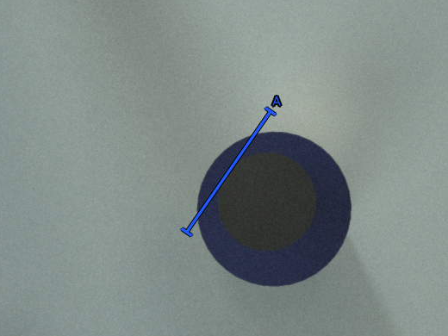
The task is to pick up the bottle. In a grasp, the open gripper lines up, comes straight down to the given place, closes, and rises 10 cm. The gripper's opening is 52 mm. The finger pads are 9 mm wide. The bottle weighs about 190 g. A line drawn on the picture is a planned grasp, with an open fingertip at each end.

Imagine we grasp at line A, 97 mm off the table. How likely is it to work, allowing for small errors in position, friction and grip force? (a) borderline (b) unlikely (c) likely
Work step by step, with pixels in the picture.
Open fingertips: (186, 232) and (270, 111)
Way in: clear.
The fingers overlap it by 7 mm from their tips.
They meet a corner or a slope.
That's too steep for friction to hold.
Answer: b
